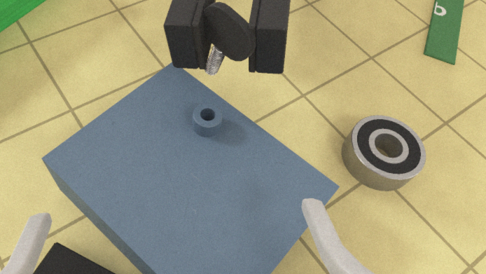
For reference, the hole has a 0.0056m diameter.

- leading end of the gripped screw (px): [210, 70]
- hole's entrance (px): [207, 114]
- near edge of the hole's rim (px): [207, 120]
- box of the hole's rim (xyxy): [200, 108, 215, 120]
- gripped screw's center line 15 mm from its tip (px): [223, 41]
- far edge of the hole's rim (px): [208, 108]
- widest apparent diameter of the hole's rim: 15 px
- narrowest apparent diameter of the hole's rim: 12 px
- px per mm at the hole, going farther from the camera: 2.2
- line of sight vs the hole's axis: 36°
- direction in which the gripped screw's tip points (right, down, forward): [-0.27, 0.47, 0.84]
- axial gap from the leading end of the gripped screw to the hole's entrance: 10.0 mm
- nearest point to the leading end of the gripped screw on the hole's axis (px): [210, 97]
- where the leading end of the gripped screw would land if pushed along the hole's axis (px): [208, 88]
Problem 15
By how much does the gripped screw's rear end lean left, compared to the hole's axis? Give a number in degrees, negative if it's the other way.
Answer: -12
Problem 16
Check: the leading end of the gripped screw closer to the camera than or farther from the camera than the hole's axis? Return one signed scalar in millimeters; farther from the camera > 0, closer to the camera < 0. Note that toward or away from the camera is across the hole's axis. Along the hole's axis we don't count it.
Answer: 12.2
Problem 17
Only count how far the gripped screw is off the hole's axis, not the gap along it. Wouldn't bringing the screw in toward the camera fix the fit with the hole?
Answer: Yes
